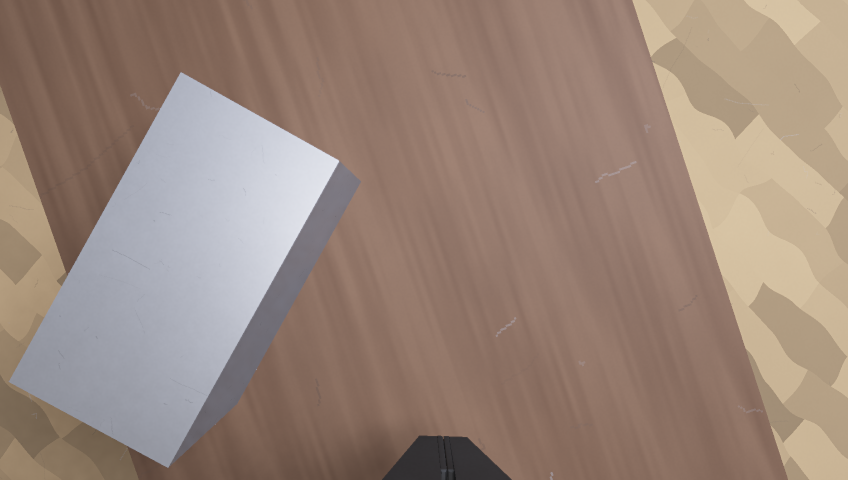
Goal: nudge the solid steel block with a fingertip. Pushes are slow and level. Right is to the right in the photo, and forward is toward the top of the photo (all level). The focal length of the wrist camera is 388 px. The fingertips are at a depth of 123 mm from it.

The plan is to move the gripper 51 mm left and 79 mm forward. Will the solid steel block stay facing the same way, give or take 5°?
No
